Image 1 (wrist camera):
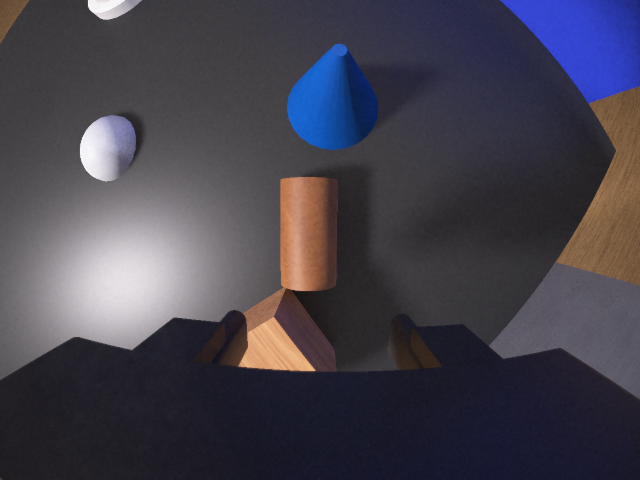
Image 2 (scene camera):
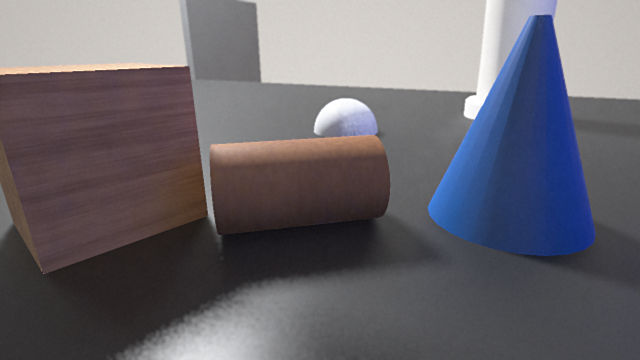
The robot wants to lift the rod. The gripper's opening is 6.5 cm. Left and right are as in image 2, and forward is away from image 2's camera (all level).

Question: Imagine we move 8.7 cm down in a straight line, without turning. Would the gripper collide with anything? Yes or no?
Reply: Yes
